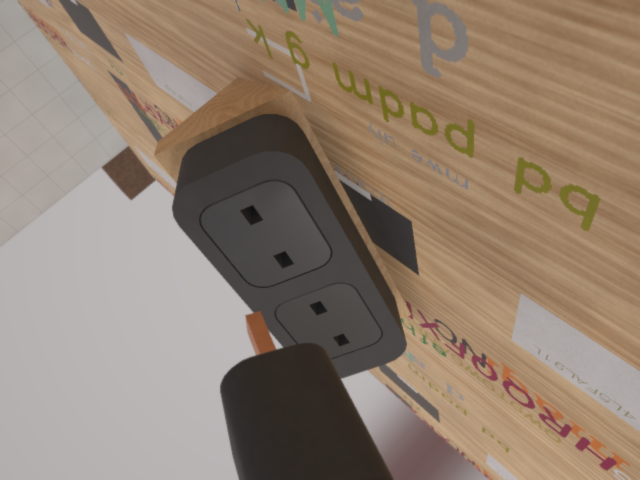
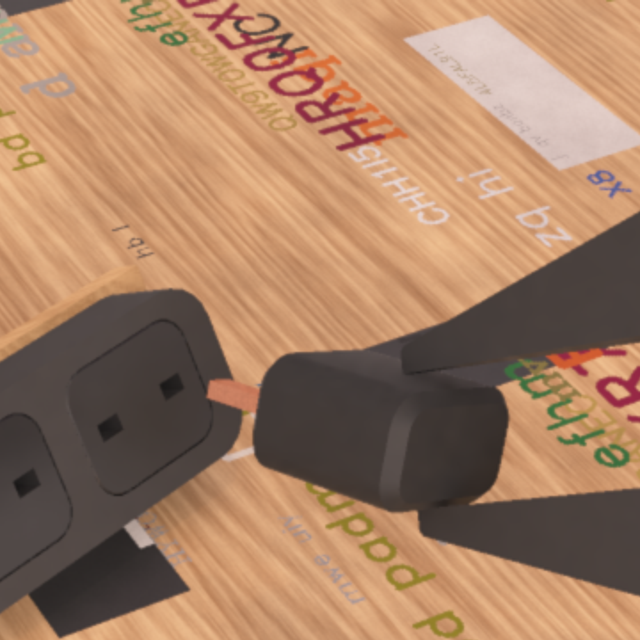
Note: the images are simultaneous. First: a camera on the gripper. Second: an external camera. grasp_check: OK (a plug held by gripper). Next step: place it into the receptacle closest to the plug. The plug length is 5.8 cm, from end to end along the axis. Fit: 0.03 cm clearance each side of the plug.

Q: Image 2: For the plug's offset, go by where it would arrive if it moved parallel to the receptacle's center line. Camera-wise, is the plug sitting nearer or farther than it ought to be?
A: nearer
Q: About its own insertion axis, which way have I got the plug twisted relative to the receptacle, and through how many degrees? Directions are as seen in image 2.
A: Clockwise, through 25 degrees.
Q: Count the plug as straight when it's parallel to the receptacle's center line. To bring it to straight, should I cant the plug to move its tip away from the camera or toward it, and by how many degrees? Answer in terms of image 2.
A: Tip away from the camera, 6°
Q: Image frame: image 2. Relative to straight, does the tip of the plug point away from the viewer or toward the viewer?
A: toward
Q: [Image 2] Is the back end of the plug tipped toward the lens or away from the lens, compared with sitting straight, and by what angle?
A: Away from the lens, 6°
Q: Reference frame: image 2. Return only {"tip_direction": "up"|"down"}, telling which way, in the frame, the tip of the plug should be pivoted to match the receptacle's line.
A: {"tip_direction": "down"}
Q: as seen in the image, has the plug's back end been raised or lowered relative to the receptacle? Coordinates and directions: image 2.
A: it's been lowered.
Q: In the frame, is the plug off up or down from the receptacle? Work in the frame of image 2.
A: up
